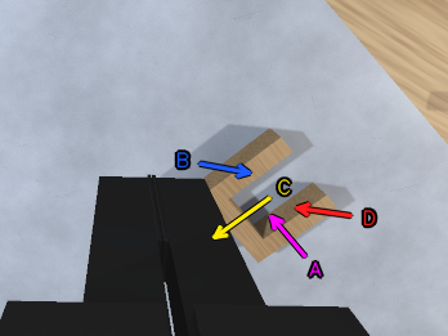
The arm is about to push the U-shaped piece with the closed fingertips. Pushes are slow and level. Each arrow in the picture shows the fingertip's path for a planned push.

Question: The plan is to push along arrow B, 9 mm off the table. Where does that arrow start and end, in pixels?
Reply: From [200, 163] to [248, 172]

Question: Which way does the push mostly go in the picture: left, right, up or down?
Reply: right

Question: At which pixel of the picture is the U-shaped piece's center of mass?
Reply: [256, 201]

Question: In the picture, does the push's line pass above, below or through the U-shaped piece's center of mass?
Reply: Above it

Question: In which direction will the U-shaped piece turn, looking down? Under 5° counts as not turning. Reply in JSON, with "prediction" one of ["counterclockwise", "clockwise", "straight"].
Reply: {"prediction": "clockwise"}
